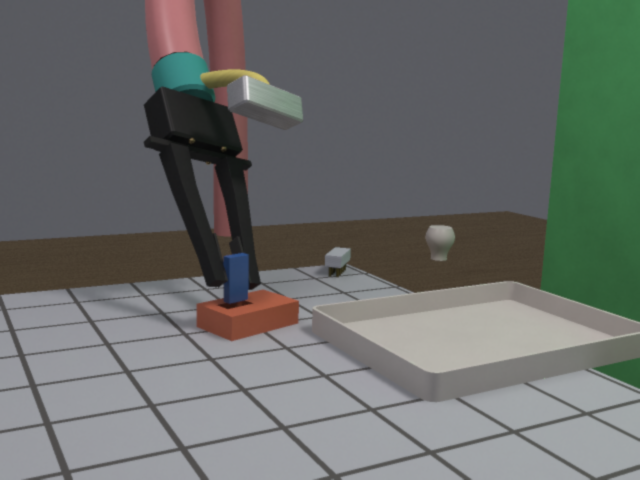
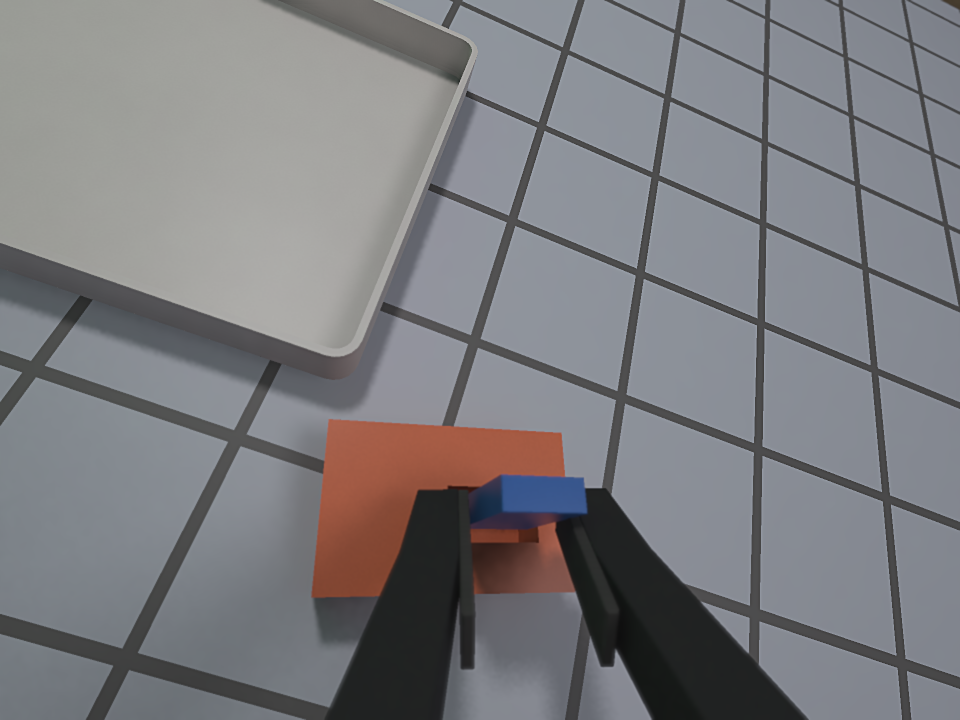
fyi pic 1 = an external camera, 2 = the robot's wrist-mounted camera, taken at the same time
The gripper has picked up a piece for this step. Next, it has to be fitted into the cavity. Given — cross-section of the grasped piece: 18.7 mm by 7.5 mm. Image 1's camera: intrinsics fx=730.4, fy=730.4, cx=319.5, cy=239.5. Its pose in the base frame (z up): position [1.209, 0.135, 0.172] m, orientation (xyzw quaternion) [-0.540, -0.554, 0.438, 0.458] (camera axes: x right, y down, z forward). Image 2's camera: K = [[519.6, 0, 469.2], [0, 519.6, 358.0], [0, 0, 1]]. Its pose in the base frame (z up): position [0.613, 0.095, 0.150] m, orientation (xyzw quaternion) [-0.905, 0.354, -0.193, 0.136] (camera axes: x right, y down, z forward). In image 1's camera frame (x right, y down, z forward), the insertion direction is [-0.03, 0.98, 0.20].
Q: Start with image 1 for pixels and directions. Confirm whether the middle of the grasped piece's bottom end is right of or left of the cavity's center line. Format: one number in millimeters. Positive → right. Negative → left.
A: 0.5
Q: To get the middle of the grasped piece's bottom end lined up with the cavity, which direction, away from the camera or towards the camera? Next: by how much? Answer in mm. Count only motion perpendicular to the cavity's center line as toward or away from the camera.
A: towards, 0.9 mm
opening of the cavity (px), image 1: [235, 304]
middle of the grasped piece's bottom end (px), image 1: [235, 300]
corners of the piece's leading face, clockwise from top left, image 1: [223, 301], [242, 297], [248, 299], [229, 303]
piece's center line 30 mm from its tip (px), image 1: [236, 263]
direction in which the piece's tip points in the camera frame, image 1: [-0.03, 0.98, 0.20]
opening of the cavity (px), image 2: [493, 514]
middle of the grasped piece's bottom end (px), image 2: [492, 514]
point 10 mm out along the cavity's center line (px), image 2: [504, 509]
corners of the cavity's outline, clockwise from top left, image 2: [447, 485], [535, 488], [539, 542], [447, 542]
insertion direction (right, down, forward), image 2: [-0.25, 0.38, 0.89]
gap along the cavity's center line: 2.7 mm
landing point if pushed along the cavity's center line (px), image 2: [490, 515]
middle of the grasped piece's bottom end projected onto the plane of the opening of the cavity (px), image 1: [235, 303]
